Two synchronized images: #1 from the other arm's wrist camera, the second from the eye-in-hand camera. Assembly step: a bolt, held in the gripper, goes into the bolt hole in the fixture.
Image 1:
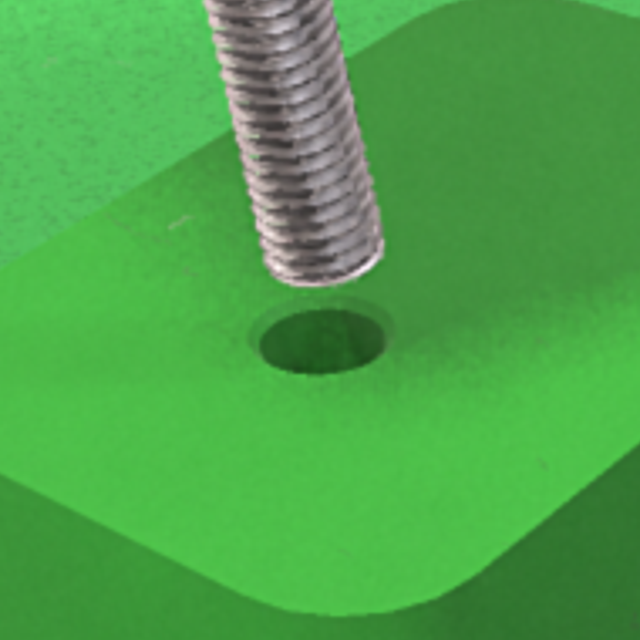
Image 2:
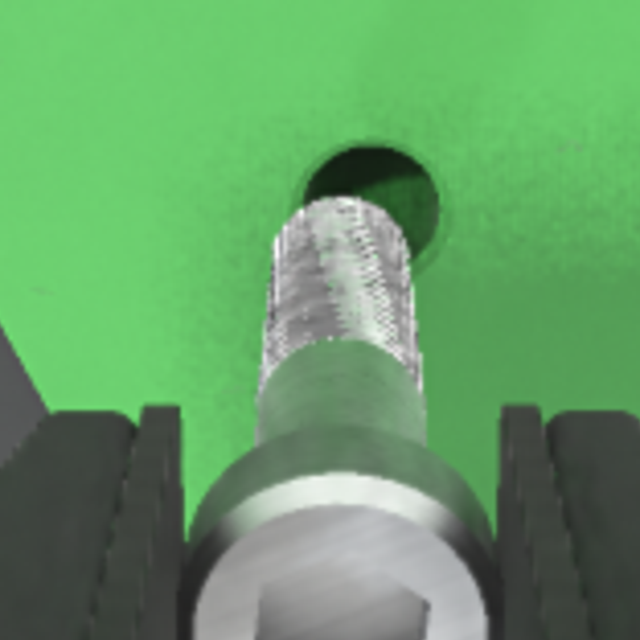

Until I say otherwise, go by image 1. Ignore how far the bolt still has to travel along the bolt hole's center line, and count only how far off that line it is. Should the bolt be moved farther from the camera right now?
Yes

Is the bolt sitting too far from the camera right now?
No

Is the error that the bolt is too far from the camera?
No

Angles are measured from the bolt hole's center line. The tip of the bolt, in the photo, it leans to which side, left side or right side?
right

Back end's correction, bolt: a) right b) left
a

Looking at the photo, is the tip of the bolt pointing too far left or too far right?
It's pointing too far right.

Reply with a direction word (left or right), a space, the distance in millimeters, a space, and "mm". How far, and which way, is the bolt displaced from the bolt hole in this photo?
right 1 mm

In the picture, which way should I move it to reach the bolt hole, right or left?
left

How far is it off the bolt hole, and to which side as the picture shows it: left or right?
1 mm to the right

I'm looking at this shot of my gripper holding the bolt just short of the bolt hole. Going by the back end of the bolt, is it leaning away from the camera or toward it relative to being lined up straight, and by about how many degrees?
Toward the camera, 4°

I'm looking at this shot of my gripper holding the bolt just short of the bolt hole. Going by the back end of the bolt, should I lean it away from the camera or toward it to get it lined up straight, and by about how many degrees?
Away from the camera, 4°
